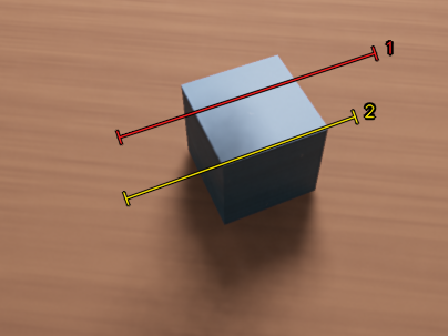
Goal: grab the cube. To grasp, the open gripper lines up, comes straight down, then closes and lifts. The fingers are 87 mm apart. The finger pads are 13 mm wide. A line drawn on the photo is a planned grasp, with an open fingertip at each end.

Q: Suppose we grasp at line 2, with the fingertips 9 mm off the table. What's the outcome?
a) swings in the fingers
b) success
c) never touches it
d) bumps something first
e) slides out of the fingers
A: b
